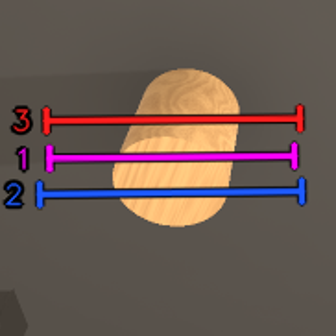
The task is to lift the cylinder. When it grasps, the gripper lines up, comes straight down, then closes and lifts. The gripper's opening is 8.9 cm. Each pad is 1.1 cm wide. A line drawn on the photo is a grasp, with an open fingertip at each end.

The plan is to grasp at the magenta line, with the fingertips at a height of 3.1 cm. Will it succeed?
Yes.
